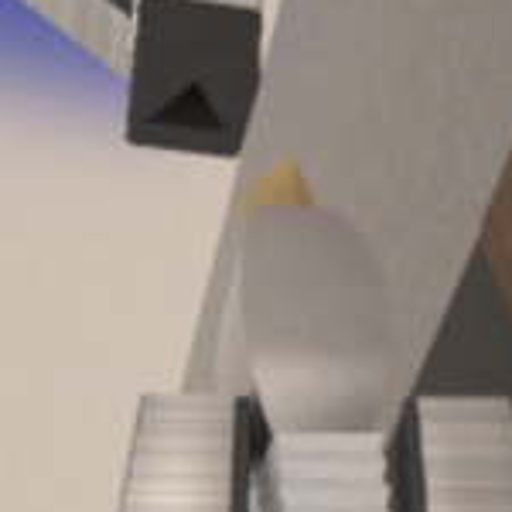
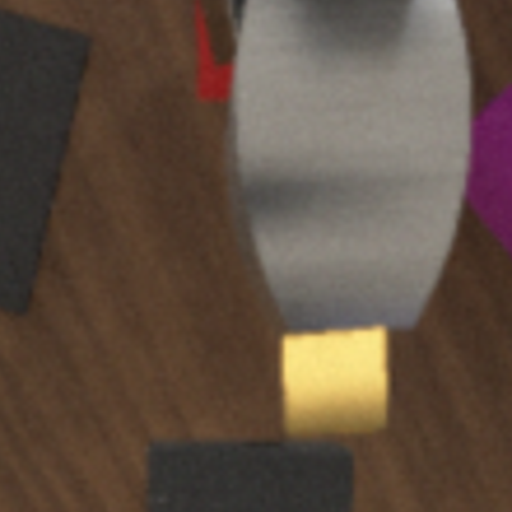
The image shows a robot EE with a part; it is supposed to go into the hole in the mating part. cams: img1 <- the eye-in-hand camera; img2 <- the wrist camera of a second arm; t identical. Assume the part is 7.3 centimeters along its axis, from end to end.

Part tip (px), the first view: x=282, y=179
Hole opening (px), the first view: x=190, y=112
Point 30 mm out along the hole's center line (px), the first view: x=178, y=372
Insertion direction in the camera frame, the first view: [0.01, -0.94, 0.35]
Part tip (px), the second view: x=347, y=431
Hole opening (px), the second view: x=246, y=443
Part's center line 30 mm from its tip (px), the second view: x=337, y=18
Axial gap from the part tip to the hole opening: 0.4 mm
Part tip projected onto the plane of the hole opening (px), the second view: x=347, y=437
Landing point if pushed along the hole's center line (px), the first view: x=282, y=176
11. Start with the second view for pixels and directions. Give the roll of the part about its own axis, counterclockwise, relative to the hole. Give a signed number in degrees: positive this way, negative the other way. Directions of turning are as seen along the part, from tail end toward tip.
1
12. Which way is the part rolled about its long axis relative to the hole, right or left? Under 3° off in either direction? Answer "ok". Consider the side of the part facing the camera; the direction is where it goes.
ok
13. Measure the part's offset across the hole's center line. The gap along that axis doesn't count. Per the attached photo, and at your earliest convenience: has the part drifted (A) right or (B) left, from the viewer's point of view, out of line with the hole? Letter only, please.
A
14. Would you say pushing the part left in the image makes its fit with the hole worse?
No
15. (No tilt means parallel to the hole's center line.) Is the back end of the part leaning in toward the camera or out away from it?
away
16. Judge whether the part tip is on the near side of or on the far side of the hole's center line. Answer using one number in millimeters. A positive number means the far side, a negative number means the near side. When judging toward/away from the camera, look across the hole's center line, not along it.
12.4
